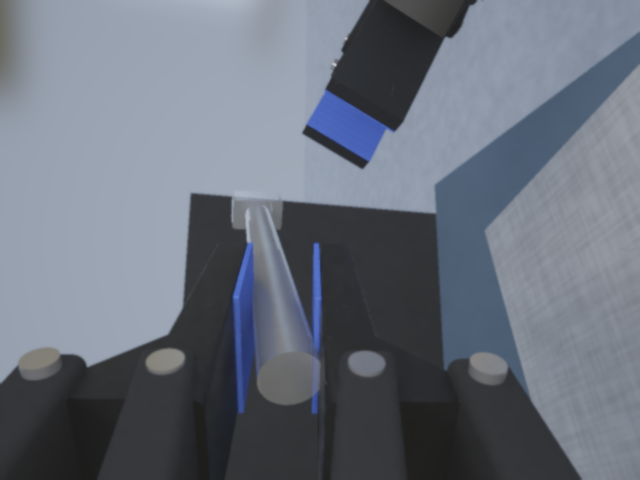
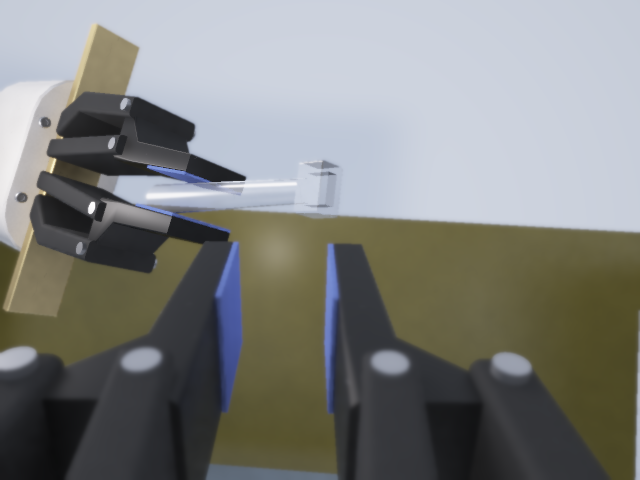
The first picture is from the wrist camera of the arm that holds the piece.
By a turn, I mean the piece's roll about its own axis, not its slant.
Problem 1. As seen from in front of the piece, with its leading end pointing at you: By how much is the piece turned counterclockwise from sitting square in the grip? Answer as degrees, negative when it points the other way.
4

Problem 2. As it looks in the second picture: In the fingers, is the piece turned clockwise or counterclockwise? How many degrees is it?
4 degrees counterclockwise

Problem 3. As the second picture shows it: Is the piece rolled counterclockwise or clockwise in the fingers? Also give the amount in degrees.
4 degrees counterclockwise
